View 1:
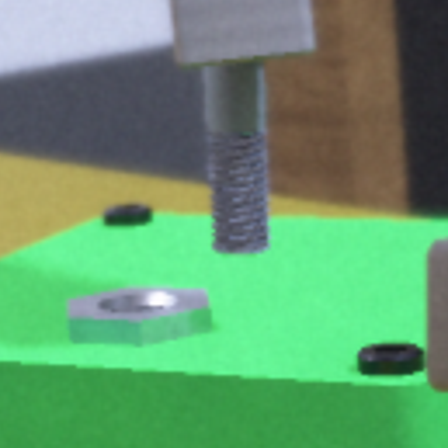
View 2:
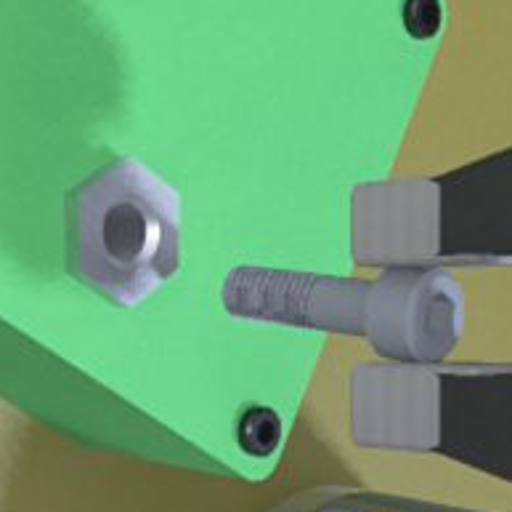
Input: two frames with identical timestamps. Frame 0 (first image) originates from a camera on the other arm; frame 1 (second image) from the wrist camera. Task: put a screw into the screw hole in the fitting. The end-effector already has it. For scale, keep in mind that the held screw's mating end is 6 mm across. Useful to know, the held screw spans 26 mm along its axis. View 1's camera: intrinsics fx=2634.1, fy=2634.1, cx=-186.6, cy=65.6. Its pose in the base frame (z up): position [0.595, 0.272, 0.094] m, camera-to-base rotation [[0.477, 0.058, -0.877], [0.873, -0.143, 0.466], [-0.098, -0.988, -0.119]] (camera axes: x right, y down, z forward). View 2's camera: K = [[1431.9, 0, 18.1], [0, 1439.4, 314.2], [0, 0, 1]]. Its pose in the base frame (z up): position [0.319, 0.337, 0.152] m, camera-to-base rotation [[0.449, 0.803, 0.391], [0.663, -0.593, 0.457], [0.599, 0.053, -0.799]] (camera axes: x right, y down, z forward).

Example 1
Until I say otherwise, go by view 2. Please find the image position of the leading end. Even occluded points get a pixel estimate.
(238, 291)
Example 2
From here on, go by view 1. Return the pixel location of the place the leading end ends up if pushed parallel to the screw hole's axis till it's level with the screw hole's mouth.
(246, 309)
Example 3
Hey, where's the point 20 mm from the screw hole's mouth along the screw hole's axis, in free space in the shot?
(120, 107)
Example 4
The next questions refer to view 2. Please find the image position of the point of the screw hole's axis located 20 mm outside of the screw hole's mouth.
(266, 233)
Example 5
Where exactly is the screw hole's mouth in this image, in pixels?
(130, 232)
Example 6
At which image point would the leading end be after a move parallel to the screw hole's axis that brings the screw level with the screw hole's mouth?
(200, 289)
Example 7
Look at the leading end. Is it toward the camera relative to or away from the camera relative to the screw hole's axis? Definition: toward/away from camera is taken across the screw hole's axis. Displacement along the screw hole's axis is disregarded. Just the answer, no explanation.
Away
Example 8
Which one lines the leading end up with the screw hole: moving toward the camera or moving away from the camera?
Toward
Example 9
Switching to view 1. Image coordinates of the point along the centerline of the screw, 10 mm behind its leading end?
(237, 149)
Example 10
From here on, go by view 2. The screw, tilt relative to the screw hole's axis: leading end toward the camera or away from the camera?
Toward
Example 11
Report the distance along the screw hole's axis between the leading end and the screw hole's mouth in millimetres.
6.0 mm
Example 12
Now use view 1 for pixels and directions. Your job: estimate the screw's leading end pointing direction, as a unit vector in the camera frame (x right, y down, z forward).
[0.07, 0.98, 0.18]
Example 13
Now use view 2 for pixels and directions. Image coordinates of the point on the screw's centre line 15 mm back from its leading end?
(348, 305)
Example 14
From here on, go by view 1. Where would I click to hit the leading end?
(241, 248)
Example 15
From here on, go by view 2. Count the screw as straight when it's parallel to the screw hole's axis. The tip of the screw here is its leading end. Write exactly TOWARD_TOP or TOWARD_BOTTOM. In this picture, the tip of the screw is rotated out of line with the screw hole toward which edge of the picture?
TOWARD_TOP
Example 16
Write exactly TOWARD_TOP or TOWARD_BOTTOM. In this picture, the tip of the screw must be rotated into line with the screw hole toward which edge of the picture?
TOWARD_BOTTOM
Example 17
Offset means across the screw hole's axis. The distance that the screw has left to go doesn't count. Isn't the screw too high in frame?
No
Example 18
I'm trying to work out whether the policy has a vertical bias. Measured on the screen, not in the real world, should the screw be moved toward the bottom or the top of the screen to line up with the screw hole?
Top
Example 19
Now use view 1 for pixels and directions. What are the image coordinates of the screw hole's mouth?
(137, 302)
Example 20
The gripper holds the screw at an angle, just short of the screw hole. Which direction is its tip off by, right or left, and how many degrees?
Left, 1.9 degrees
